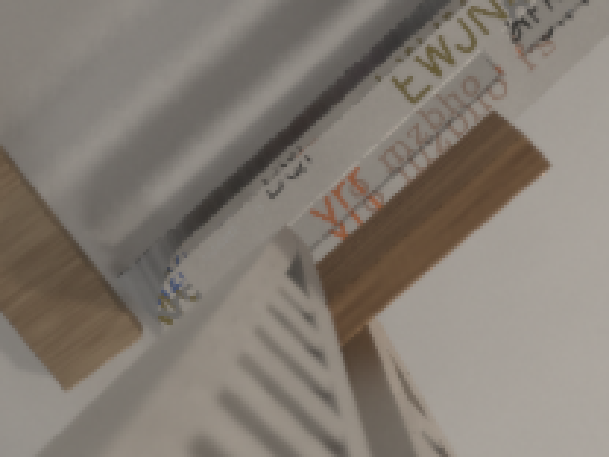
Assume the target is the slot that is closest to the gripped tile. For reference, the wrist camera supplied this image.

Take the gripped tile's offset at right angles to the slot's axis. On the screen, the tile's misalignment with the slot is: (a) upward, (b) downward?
(b) downward
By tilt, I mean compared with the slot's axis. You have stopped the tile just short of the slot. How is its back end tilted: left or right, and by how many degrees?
Left, 13°
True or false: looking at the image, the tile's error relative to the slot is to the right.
False
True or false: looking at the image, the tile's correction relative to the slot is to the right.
True
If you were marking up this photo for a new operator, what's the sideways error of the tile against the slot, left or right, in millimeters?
Left, 8.7 mm
